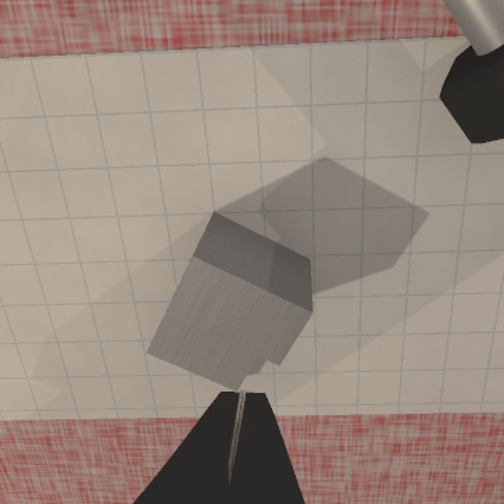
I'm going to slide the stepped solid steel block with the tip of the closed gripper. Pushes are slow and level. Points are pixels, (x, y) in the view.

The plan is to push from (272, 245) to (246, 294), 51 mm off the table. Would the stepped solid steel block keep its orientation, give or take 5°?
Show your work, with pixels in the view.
In the view, it goes mostly down.
The center of mass is at (234, 298). Projected to the push's height, it's at (228, 325).
The push's line passes through the center of mass.
Pushing down, through the center of mass, slides it with almost no turn.
Answer: Yes.
